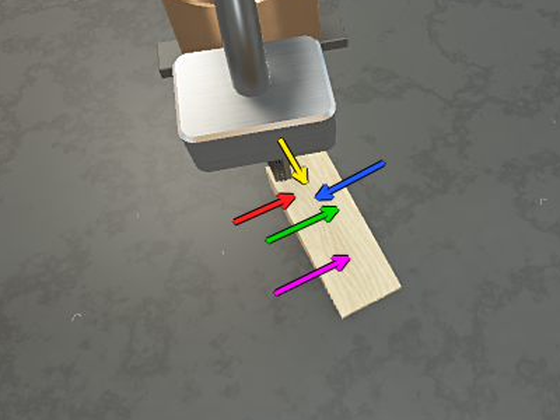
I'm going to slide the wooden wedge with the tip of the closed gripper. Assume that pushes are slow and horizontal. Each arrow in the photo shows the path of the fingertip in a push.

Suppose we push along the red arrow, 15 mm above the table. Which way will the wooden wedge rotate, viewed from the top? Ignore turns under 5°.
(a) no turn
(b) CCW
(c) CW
c
